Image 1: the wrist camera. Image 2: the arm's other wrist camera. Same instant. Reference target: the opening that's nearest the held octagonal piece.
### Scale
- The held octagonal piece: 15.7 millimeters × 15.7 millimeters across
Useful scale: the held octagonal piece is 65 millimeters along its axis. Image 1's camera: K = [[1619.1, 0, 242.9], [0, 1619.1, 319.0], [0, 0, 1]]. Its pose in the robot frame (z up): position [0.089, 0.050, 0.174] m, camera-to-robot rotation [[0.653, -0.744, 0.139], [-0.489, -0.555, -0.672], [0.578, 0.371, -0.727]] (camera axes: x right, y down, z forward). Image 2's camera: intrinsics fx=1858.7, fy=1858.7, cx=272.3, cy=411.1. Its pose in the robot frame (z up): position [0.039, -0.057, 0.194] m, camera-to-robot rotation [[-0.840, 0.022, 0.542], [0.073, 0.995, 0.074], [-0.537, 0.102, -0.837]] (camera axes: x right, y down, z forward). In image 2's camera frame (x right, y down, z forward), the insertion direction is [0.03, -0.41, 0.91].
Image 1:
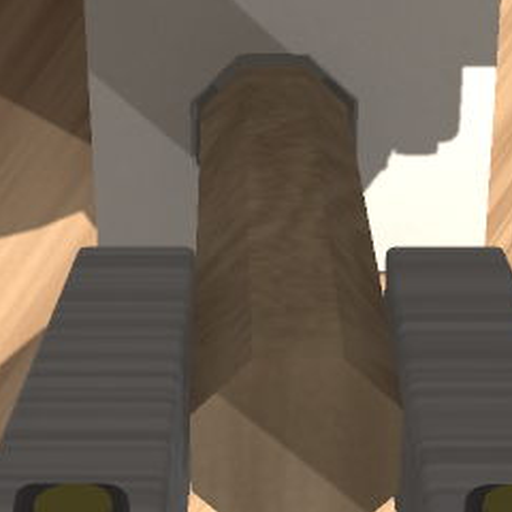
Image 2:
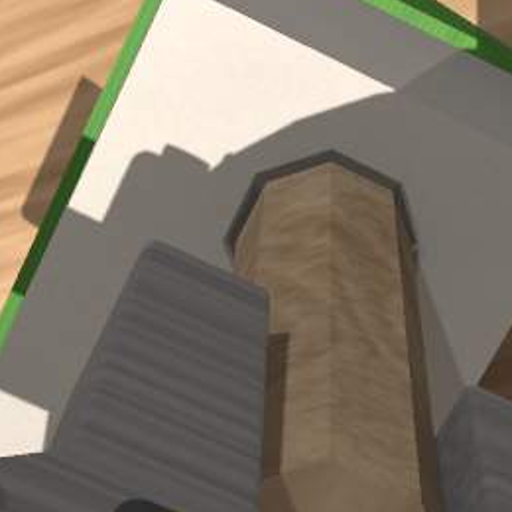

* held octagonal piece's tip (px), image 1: x=274, y=135
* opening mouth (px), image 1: x=274, y=133
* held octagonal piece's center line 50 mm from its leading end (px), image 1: x=290, y=355
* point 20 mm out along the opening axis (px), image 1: x=280, y=206
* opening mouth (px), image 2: x=324, y=247
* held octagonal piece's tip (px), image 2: x=324, y=247
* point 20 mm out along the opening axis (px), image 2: x=321, y=323
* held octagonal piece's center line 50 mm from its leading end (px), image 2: x=321, y=476
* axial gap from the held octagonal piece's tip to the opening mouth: 0.2 mm
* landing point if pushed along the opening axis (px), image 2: x=324, y=246
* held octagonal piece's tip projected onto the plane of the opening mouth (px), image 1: x=274, y=135
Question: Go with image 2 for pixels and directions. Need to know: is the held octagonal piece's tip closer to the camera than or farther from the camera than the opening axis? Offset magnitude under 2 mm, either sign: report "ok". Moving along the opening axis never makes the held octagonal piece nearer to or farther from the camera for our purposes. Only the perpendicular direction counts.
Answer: ok
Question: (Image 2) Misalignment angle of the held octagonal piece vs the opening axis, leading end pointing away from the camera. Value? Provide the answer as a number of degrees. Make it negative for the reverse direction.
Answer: 0
